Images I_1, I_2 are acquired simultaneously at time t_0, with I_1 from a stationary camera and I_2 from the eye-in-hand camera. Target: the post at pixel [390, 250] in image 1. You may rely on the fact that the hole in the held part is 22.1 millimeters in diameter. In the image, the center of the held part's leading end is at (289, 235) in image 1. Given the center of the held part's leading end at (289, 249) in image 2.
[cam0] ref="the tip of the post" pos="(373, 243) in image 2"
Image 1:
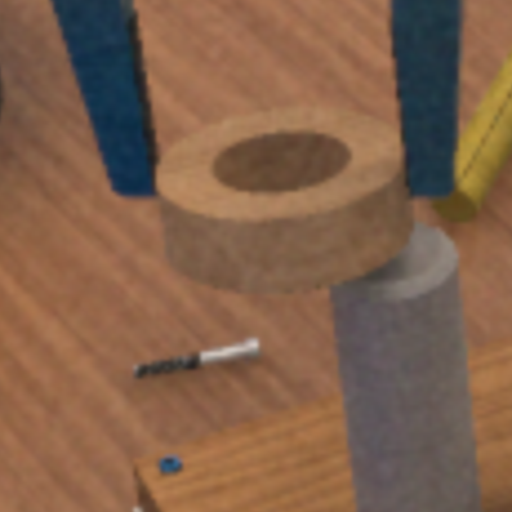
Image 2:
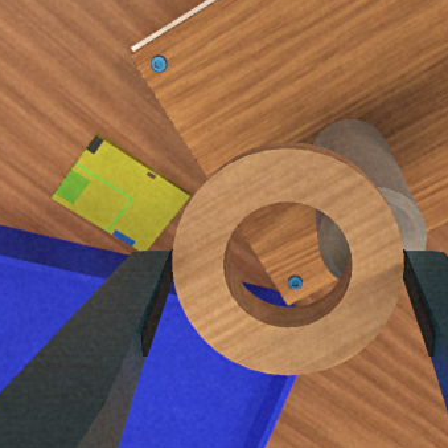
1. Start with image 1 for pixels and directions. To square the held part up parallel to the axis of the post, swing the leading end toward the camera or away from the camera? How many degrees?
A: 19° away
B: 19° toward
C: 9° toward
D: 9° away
D
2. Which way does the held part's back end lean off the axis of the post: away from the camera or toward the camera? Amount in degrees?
Away, 9°
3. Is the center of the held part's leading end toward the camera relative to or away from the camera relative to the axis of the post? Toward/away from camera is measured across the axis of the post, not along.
Away
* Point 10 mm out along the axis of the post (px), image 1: (385, 198)
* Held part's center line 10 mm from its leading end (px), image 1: (283, 178)
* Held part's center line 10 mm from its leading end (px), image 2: (288, 262)
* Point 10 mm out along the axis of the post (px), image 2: (378, 262)
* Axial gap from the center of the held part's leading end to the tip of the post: 3.0 mm
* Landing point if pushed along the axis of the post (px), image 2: (289, 244)
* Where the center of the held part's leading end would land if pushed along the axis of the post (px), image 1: (291, 250)
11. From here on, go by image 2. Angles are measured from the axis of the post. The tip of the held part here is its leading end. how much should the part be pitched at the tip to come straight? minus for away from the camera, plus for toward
+9°
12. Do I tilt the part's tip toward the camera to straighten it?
Yes.
